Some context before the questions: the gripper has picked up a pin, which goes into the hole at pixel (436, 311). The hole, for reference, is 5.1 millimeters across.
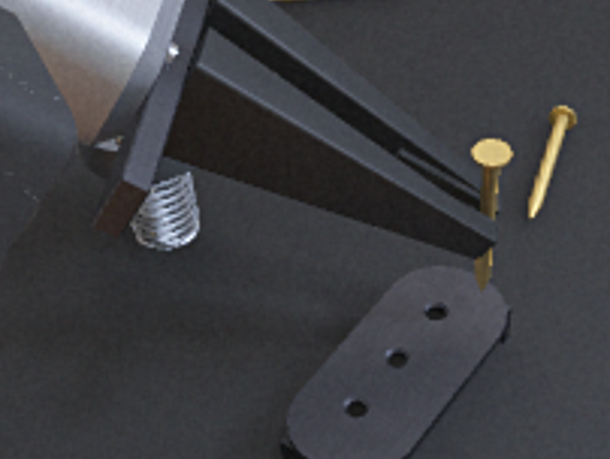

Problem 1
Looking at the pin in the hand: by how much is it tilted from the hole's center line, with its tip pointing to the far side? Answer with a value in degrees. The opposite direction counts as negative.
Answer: 0.0
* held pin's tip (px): [481, 291]
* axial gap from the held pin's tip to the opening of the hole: 8.5 mm
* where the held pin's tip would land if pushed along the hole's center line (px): [479, 313]
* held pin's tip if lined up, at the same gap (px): [436, 289]
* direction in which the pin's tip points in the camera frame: [-0.01, 0.59, 0.81]
